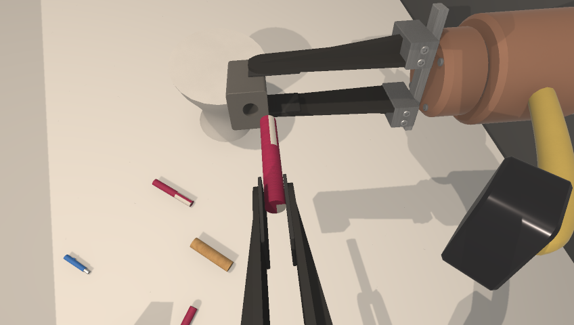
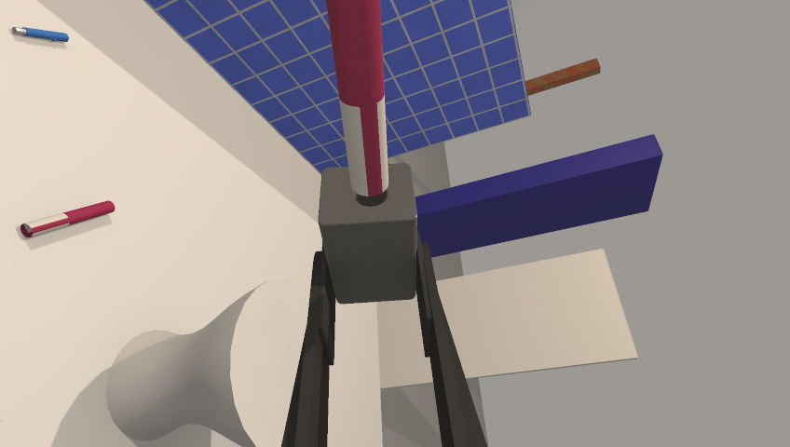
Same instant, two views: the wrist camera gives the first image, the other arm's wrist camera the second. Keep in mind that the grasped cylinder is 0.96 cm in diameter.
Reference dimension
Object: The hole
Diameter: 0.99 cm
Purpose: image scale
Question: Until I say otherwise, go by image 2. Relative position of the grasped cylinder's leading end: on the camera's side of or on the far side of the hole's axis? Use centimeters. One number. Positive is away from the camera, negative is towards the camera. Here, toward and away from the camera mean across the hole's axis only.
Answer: -1.01

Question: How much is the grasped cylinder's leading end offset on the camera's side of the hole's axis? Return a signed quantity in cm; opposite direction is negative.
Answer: 1.01

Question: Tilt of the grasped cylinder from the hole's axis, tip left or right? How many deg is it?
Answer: 0 degrees

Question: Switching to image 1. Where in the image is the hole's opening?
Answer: [250, 110]

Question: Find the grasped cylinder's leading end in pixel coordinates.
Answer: [268, 121]

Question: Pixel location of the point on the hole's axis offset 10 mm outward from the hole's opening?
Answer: [250, 119]

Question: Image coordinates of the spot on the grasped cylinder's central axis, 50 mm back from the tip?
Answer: [273, 185]

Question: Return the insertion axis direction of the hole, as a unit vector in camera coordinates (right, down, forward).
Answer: [-0.10, -0.70, 0.70]

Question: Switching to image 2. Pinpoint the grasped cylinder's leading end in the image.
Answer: [369, 183]

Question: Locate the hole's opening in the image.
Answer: [371, 194]

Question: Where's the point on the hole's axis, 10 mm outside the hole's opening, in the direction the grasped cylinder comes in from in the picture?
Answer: [368, 168]

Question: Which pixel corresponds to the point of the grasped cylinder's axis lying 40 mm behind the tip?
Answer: [355, 22]

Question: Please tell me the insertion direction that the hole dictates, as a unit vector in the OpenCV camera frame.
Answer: [0.03, 0.67, 0.74]

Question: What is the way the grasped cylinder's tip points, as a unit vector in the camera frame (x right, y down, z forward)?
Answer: [0.02, 0.67, 0.74]

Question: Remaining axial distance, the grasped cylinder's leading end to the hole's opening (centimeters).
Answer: 1.38 cm

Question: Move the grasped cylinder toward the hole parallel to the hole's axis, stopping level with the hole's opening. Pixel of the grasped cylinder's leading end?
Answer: [373, 219]

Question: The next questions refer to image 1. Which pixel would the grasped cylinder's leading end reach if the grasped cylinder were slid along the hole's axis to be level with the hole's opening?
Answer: [266, 108]
